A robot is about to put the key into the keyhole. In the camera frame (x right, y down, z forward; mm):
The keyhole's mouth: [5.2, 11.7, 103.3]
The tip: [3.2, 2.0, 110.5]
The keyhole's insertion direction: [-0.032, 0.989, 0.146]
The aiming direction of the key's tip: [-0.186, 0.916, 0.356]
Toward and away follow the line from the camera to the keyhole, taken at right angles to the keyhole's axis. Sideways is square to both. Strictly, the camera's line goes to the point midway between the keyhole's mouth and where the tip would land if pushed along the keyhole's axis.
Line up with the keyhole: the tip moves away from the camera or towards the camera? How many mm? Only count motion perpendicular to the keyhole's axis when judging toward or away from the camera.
towards, 9 mm
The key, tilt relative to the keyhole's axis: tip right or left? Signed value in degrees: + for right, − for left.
-9.5
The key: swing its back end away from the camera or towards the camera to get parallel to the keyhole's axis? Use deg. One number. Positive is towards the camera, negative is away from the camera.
-12.4
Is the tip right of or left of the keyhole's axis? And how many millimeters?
left, 3 mm
